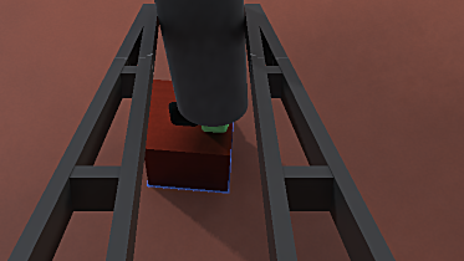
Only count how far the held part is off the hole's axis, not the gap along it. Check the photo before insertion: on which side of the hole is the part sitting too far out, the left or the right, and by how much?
The right, 8 mm
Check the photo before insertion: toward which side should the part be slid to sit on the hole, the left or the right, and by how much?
The left, 8 mm
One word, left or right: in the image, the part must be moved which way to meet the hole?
left
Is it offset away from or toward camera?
Toward
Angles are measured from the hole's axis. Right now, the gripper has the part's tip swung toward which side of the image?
Right
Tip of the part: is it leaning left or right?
Right.
